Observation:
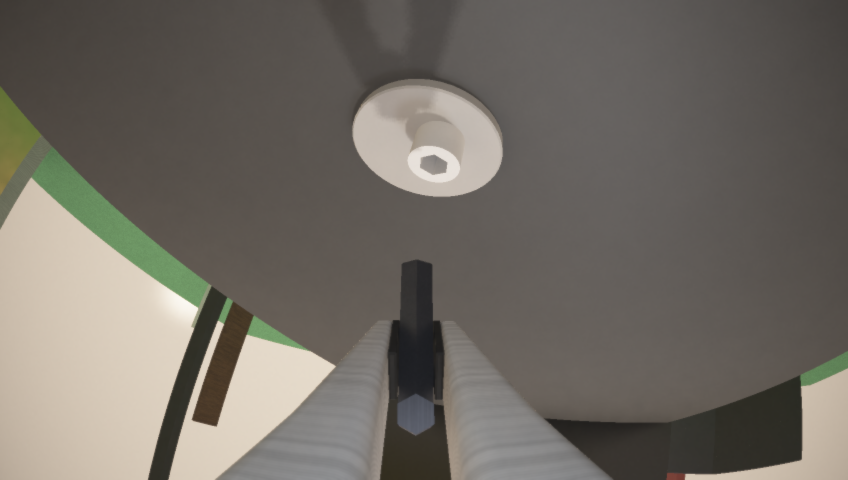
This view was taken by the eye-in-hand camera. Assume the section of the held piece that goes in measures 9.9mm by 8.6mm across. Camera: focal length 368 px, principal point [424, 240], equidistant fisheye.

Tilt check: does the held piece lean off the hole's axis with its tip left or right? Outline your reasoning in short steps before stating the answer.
Tip at [416, 266]
30 mm back along its center line: [416, 370]
If it were straight, that would be at [392, 367]
The difference has a component of 23.7 px right
At about 3.9 px/mm, that's 23.7 / 3.9 = 6.1 mm
Its back end leans asin(6.1 / 30) = 12° that way, so its tip points left
Final answer: left
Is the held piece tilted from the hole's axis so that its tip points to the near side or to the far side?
far side
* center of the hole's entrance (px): [433, 165]
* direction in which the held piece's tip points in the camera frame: [0.00, -0.85, 0.52]
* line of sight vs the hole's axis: 48°
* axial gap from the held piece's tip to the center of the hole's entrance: 38.7 mm
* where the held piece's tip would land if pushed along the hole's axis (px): [441, 167]
